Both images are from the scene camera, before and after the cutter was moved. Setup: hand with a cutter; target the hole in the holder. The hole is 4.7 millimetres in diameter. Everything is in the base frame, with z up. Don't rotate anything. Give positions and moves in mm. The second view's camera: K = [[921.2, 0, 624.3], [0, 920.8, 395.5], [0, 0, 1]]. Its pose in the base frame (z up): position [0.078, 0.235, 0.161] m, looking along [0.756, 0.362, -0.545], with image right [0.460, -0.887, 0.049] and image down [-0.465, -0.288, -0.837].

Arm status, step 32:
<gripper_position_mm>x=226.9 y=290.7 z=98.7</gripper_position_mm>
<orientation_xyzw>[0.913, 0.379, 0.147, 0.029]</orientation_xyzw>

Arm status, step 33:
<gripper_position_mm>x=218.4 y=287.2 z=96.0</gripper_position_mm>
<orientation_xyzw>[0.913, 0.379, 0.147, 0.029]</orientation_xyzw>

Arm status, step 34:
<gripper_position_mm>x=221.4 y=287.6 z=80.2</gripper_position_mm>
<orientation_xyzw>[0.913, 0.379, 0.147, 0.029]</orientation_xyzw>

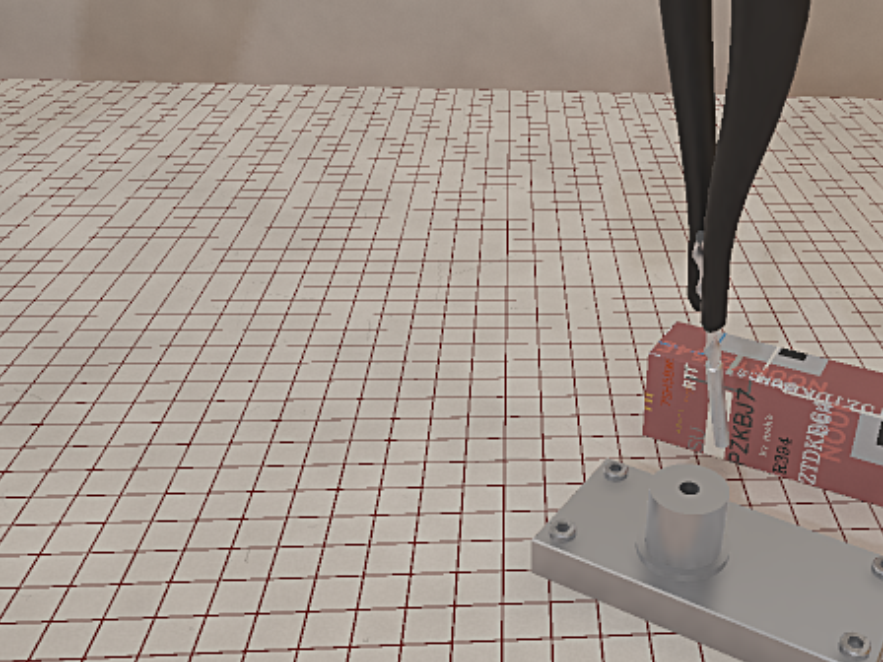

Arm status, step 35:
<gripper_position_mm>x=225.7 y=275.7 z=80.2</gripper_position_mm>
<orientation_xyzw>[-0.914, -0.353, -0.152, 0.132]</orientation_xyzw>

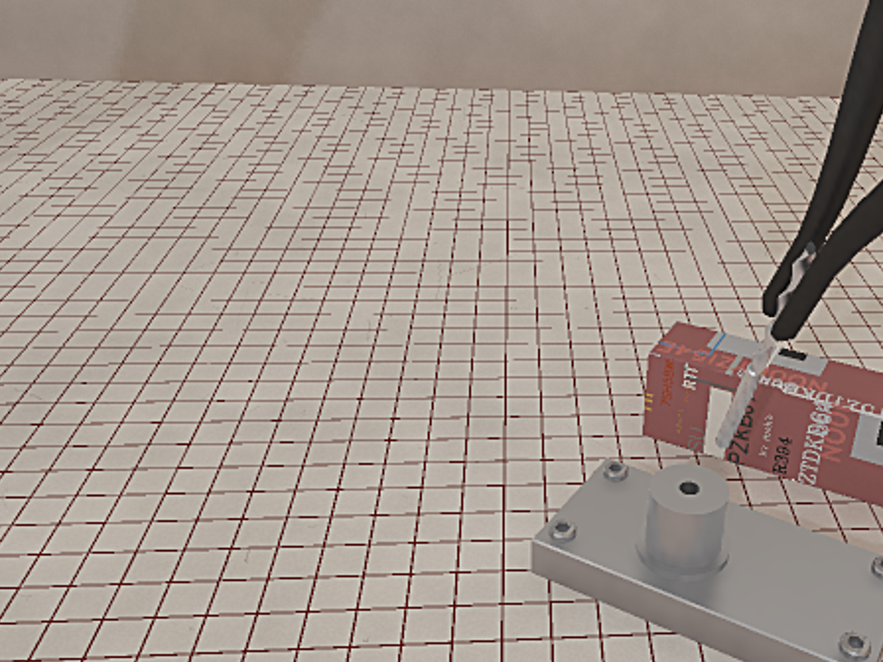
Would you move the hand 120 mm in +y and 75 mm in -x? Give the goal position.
x=150.7 y=395.7 z=80.2

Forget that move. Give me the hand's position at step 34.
x=221.4 y=287.6 z=80.2

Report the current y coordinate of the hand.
275.7 mm
